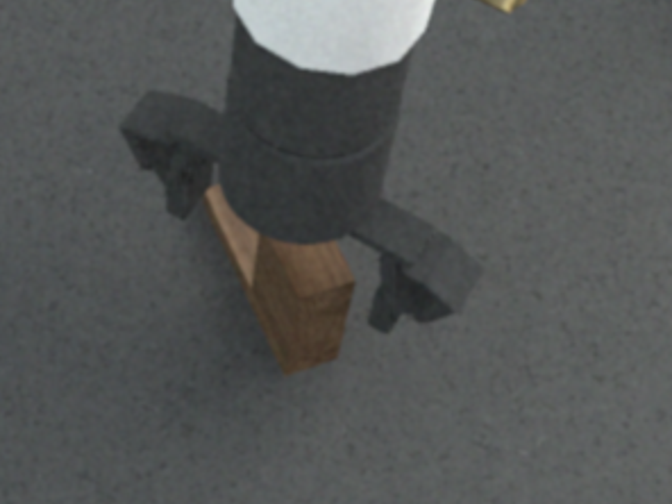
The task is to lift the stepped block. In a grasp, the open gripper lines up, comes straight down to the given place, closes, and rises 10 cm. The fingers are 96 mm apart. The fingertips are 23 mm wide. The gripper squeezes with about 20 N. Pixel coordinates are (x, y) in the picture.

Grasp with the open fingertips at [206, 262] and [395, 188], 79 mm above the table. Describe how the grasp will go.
The fingers miss it, and close on air.
